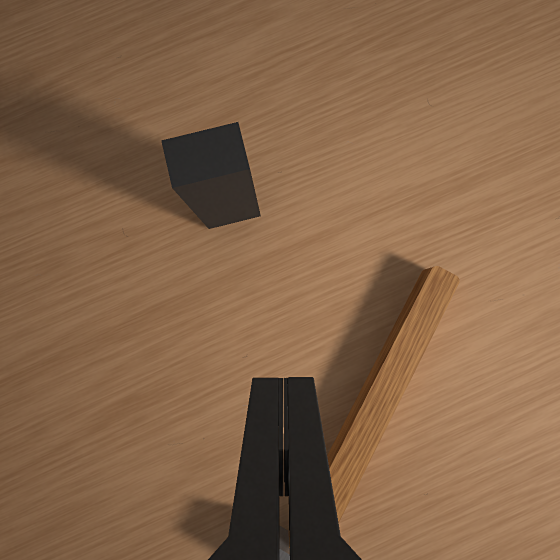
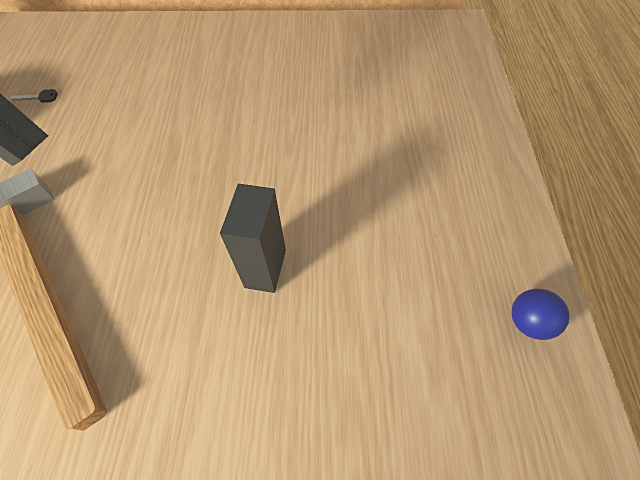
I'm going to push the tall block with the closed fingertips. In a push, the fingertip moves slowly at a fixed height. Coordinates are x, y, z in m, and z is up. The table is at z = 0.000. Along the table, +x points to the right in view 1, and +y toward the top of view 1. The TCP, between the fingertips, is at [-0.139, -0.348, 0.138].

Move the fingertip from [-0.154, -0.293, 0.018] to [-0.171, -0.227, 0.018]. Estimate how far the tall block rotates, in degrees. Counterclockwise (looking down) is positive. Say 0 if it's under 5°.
39
